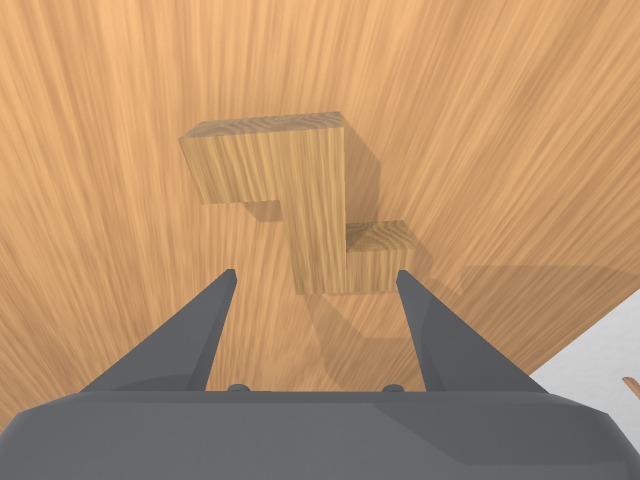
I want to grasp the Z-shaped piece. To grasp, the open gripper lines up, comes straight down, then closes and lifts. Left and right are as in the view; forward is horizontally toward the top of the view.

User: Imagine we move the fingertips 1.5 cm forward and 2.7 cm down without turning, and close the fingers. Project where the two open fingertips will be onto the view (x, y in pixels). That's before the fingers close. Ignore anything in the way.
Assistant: [243, 210] and [389, 211]

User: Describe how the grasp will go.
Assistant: It's held firmly, and lifts cleanly.
